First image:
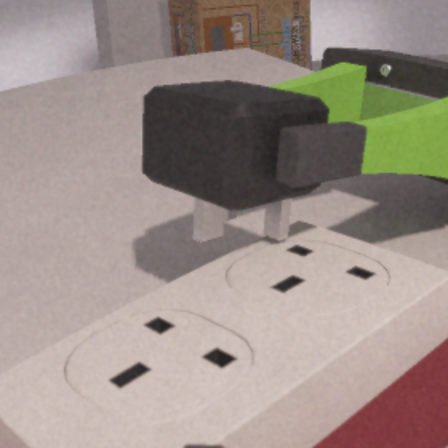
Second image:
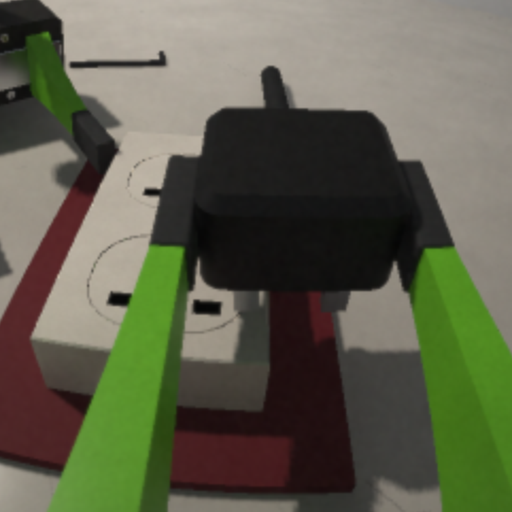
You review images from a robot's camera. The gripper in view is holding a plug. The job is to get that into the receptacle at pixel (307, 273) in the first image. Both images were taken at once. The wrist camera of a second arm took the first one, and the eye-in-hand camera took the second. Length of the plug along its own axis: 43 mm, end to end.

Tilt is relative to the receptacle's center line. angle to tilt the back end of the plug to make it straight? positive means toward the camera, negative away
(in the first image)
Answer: +3°
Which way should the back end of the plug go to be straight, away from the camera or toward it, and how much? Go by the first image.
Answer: Toward the camera, 3 degrees.
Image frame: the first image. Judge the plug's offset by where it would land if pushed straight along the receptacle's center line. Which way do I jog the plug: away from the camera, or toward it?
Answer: toward
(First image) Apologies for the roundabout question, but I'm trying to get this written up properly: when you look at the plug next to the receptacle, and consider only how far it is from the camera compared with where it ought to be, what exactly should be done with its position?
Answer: Move it closer to the camera
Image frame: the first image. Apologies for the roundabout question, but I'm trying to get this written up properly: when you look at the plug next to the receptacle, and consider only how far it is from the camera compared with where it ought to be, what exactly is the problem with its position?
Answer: It's too far from the camera
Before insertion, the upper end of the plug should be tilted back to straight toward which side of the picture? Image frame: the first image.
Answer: Left
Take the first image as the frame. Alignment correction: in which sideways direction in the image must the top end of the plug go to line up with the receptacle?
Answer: Left
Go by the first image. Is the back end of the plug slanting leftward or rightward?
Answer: It slants rightward.
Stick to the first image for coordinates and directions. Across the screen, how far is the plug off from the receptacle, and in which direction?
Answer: 22 mm to the left
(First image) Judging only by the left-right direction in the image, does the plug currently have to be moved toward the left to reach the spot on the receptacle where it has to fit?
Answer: No
